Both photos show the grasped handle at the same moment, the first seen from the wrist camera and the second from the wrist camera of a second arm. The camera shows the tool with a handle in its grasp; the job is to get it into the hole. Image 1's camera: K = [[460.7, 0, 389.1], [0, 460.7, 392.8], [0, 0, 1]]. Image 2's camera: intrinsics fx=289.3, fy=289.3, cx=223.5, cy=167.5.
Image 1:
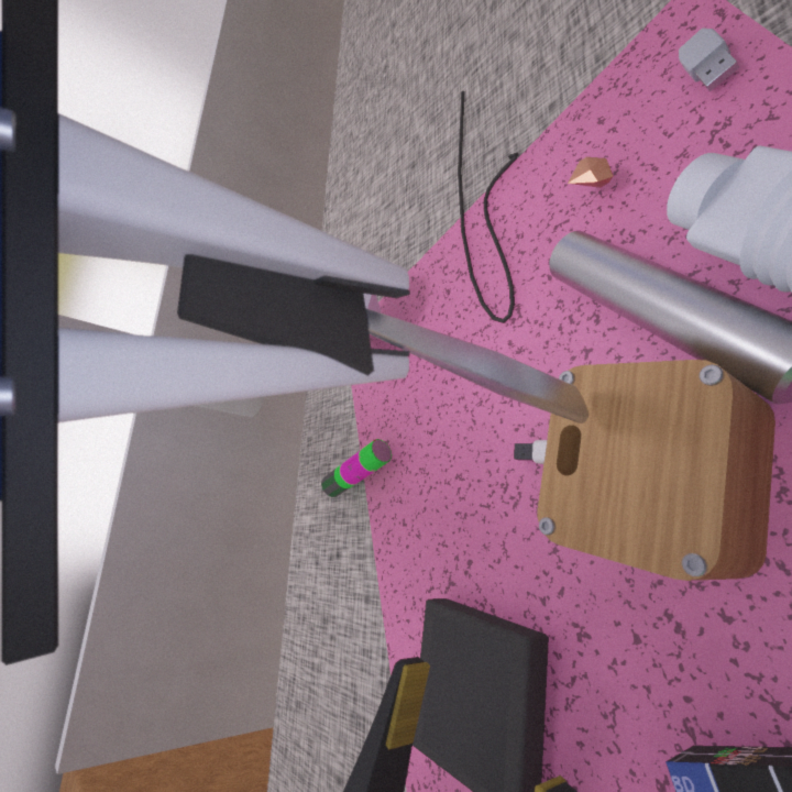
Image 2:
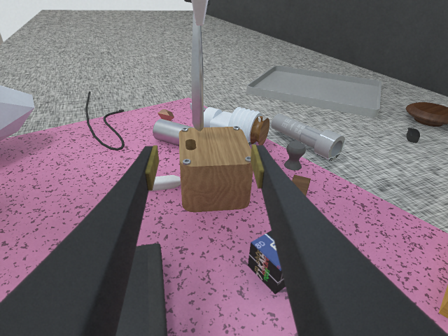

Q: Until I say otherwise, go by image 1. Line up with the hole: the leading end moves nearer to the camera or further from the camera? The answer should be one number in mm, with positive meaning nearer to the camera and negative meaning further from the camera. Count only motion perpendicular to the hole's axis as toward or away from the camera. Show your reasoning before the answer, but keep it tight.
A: Image 1: leading end at (582, 406), hole at (568, 450)
Image 2: leading end at (197, 129), hole at (190, 144)
Let g be the gap along the axis, d the offset away from image 1's camera, and s the offset downward in image 1
s ≈ -16.6 mm
In image 1 it looks -0.5 mm out along the axis: 0.52 g + 0.85 d + 0.07 s = -0.5
In image 2 it looks 13.1 mm out along the axis: 0.88 g + 0.1 d - 0.47 s = 13.1
Solving: g = 6.4 mm, d = -3.1 mm
Final answer: -3.1

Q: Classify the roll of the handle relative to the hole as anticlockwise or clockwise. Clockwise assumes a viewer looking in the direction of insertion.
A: Anticlockwise

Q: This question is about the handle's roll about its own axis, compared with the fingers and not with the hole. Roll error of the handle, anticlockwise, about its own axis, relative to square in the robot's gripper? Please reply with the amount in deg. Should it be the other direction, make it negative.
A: 28

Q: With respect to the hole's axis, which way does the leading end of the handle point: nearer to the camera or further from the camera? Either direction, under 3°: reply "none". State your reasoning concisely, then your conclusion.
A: Leading end at (582, 406)
50 mm back along its center line: (492, 370)
If it were straight, that would be at (492, 370)
The difference has a component of 0.5 px nearer to the camera
At about 2.59 px/mm, that's 0.5 / 2.59 = 0.2 mm
Its tail end leans asin(0.2 / 50) = 0° that way
Final answer: none
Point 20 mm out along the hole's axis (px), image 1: (537, 441)
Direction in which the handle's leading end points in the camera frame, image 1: [0.77, 0.23, 0.60]
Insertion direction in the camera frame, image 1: [0.77, 0.23, 0.59]
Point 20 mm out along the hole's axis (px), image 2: (190, 122)
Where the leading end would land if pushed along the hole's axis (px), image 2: (198, 136)
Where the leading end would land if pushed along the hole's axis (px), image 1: (592, 410)
